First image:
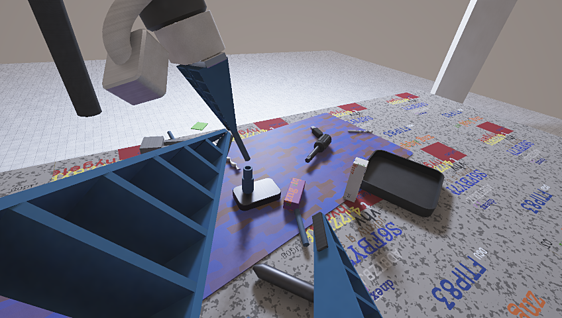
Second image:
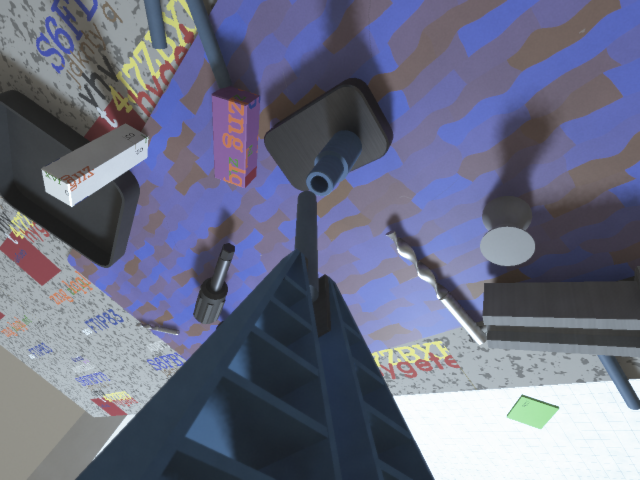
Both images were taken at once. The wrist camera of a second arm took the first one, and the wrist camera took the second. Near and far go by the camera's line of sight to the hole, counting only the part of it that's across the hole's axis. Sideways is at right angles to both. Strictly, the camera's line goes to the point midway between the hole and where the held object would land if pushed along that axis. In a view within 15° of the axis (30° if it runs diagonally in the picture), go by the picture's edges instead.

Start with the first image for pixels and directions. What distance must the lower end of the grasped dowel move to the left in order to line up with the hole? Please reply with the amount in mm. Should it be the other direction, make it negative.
-0.2
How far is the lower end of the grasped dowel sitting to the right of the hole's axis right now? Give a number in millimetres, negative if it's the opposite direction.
-0.2
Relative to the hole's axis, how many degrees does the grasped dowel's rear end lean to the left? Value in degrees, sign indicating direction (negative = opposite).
+22
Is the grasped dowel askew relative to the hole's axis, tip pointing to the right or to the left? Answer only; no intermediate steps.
right
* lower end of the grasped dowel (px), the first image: (247, 159)
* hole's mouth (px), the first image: (247, 167)
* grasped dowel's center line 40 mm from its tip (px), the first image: (235, 133)
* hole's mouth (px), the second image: (319, 184)
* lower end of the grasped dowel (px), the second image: (307, 199)
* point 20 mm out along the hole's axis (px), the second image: (301, 209)
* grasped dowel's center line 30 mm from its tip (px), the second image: (306, 243)
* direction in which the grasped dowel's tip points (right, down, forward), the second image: [-0.01, -0.57, 0.82]
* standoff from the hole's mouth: 13.7 mm
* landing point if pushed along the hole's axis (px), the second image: (319, 182)
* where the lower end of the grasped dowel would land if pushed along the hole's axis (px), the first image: (247, 168)
